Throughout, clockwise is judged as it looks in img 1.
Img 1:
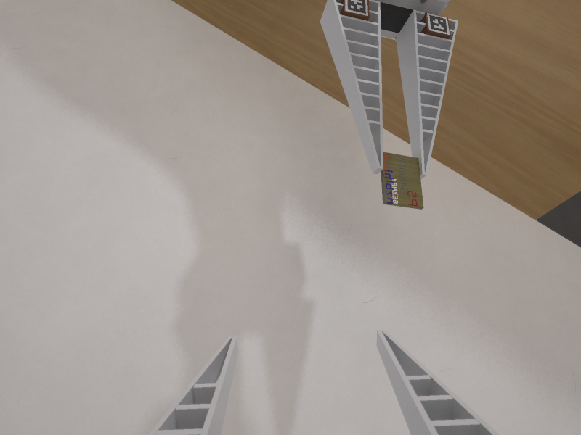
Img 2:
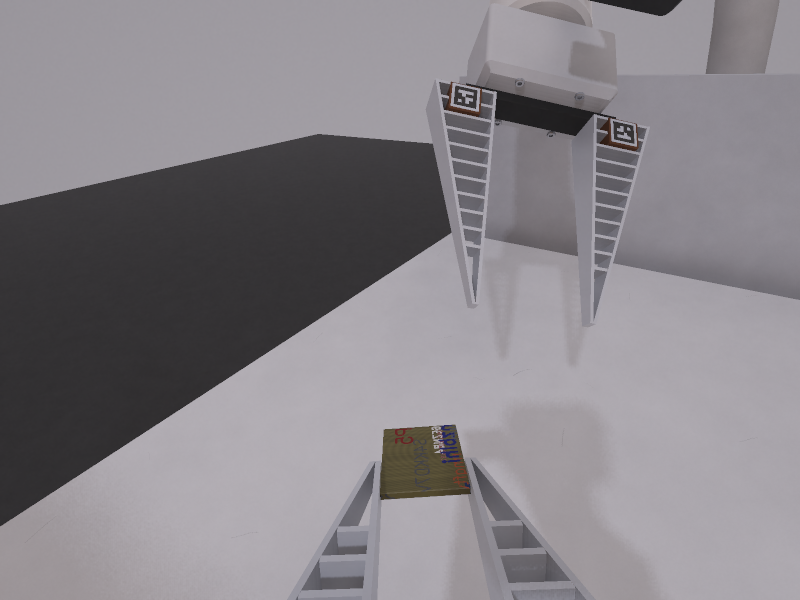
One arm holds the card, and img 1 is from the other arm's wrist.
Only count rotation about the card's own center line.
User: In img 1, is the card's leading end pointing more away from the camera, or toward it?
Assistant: Toward
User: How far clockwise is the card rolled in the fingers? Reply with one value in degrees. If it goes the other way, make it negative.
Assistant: 2
